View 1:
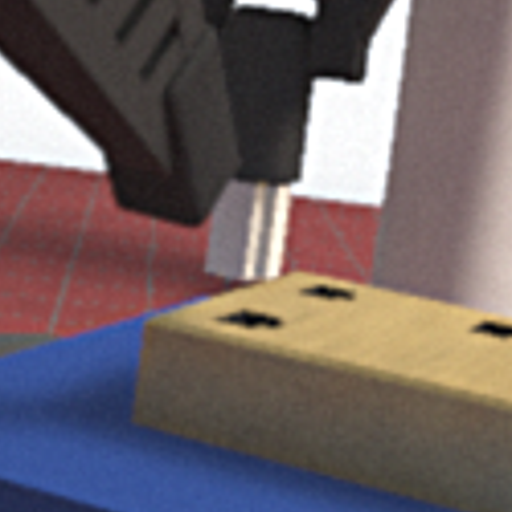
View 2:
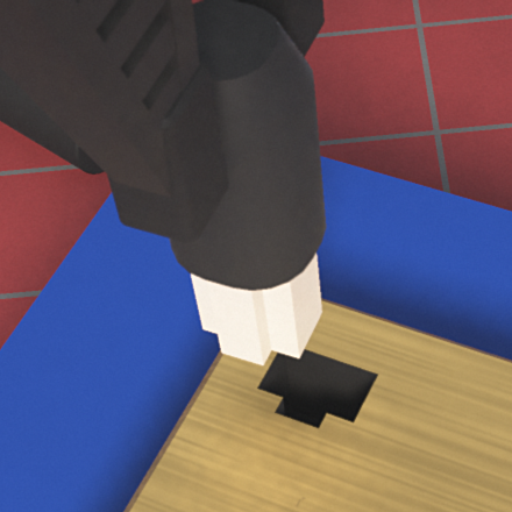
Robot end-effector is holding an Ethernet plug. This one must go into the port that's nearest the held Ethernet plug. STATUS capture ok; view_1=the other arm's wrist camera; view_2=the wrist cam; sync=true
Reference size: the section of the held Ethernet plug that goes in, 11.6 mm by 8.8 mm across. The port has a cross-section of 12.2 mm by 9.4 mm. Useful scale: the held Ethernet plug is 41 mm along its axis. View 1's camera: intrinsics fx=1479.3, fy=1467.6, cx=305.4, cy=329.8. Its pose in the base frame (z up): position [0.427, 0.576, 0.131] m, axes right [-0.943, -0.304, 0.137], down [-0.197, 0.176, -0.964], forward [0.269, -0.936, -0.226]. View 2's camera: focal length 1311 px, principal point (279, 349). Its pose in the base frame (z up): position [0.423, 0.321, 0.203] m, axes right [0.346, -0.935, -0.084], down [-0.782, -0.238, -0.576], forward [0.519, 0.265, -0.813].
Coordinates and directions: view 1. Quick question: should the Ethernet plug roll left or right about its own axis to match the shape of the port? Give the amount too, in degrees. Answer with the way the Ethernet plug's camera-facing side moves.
Left, 2 degrees
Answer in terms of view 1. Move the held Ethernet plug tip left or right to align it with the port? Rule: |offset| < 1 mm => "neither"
Right
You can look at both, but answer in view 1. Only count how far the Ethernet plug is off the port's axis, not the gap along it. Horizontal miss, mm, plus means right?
-2.3 mm
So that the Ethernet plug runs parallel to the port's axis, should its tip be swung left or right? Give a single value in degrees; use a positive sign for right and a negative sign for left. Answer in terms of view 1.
0
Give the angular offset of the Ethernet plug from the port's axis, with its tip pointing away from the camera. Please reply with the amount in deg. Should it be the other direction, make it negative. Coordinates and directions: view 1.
0
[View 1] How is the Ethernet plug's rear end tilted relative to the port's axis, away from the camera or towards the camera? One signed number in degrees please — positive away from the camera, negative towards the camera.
0
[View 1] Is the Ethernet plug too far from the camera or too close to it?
Too close to the camera, by 5.6 mm.
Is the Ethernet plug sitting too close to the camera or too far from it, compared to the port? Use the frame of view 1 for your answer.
Too close
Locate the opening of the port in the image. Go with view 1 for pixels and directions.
(248, 319)
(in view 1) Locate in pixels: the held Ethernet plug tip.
(239, 272)
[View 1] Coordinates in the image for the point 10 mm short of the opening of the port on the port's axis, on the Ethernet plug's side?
(256, 258)
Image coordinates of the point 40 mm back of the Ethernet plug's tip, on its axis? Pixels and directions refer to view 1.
(273, 13)
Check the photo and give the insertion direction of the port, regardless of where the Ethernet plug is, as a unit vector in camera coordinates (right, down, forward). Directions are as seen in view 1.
[-0.14, 0.96, 0.23]
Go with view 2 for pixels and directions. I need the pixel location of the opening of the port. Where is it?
(317, 381)
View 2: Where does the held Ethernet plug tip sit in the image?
(262, 322)
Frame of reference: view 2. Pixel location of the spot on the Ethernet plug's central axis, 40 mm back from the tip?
(219, 47)
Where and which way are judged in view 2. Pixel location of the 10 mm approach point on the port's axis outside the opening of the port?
(312, 330)
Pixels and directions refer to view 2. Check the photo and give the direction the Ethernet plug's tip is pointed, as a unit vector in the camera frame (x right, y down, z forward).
[0.08, 0.58, 0.81]
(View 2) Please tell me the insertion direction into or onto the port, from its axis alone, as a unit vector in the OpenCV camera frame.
[0.08, 0.58, 0.81]
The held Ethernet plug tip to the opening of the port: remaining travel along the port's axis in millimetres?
8.6 mm
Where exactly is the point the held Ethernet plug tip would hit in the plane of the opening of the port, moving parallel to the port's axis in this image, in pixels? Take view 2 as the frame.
(269, 365)
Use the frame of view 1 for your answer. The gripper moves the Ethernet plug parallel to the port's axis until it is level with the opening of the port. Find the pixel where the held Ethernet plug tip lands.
(232, 325)
